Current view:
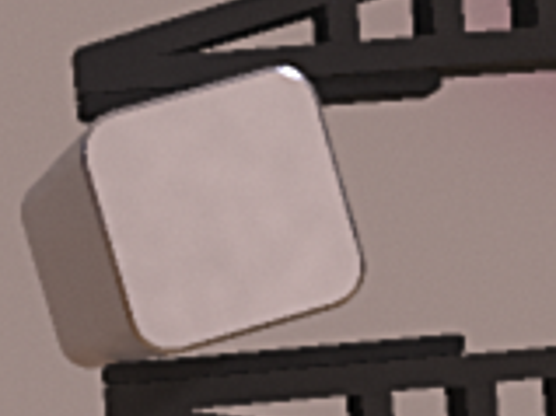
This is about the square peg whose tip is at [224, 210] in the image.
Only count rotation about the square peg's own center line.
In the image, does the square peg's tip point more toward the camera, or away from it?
Toward

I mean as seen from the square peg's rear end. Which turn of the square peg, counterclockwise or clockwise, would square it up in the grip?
Counterclockwise
